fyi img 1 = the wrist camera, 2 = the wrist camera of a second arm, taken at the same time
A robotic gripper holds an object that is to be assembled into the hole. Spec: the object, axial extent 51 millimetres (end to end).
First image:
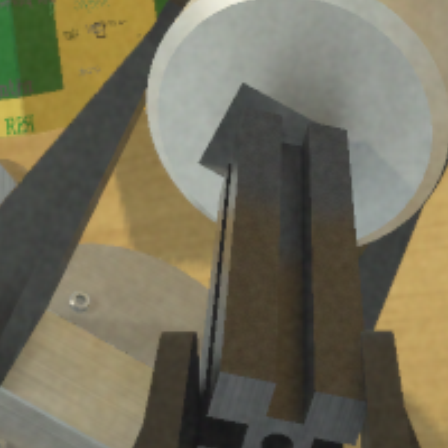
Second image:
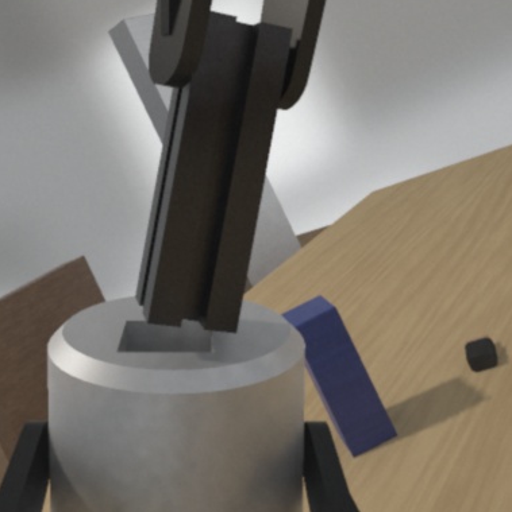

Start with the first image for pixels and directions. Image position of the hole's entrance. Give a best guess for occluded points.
(266, 148)
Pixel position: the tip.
(282, 162)
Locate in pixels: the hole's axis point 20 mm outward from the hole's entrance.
(235, 225)
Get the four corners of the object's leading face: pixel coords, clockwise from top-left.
(243, 106), (347, 129), (319, 217), (219, 195)
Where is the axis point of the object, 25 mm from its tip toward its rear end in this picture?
(280, 277)
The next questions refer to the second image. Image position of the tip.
(183, 314)
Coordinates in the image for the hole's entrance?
(167, 335)
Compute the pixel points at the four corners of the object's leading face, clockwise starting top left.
(135, 296), (214, 306), (236, 333), (147, 323)
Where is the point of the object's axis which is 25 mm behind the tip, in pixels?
(209, 172)
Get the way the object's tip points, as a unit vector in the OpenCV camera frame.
[-0.18, 0.98, 0.03]
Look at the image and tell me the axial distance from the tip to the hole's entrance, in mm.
3.3
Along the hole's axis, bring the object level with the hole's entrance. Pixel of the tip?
(183, 332)
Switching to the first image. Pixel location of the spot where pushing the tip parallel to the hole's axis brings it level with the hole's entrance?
(286, 151)
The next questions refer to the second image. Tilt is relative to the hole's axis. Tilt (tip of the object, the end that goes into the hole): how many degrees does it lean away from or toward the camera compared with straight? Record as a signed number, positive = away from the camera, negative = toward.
-1.9°
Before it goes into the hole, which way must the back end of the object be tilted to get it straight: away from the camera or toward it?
The back end must be tilted 1.9° toward the camera.
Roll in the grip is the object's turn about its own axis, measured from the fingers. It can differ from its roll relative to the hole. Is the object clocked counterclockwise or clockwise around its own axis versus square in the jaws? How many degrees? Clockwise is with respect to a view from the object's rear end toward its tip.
14.9° clockwise
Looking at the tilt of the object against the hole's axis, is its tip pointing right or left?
left
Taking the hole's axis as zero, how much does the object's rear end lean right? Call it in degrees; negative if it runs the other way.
+10.3
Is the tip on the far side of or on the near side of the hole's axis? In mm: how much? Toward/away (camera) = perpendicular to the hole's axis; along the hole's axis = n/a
1.2 mm to the far side
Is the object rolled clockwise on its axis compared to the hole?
no
